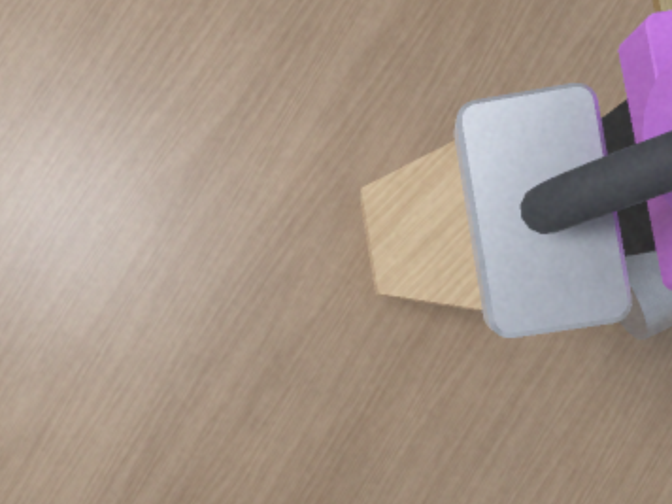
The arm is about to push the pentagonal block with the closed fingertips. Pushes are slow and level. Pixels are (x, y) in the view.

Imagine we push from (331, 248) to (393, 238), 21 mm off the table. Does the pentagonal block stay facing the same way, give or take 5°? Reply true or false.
true
